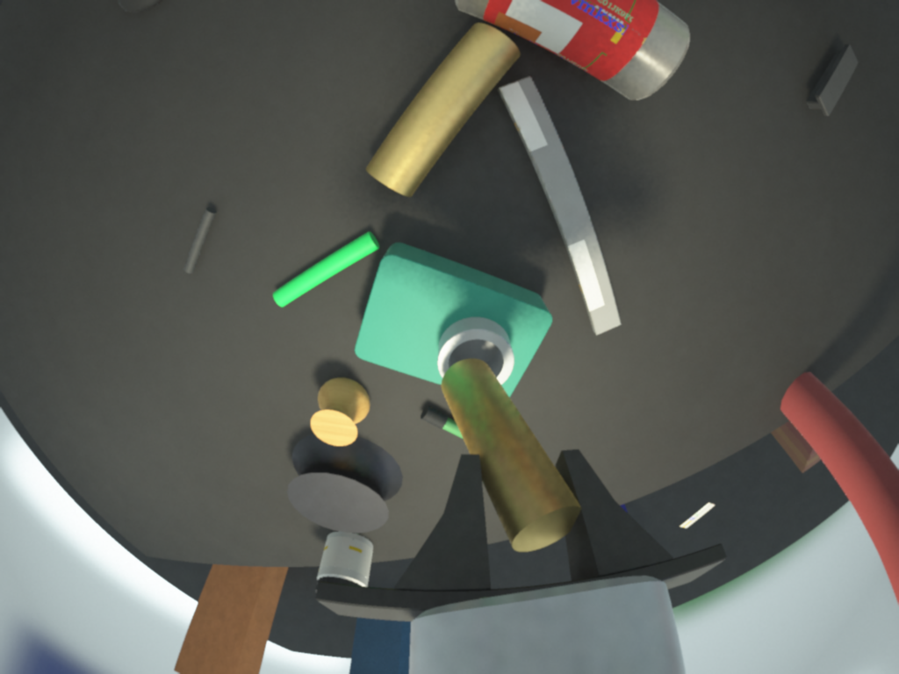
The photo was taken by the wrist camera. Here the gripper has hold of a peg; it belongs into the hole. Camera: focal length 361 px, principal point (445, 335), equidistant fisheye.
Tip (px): (466, 380)
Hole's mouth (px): (476, 363)
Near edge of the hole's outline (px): (474, 339)
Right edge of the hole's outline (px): (503, 361)
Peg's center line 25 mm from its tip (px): (485, 415)
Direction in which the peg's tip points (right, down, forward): [-0.26, -0.47, 0.84]
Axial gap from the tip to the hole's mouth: 4.7 mm
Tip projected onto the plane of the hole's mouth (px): (466, 375)
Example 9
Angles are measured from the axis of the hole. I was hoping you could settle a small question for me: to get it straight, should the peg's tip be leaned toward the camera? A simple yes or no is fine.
No
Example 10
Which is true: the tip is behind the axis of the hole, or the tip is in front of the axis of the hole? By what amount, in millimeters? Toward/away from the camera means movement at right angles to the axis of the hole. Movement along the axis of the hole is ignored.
6.1 mm behind
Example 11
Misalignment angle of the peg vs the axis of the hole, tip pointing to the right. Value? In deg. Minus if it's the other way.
-16
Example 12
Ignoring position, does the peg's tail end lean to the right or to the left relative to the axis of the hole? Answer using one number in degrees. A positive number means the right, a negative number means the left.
16
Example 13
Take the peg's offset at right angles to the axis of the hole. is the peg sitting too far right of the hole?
no
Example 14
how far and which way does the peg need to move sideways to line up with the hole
5.1 mm right
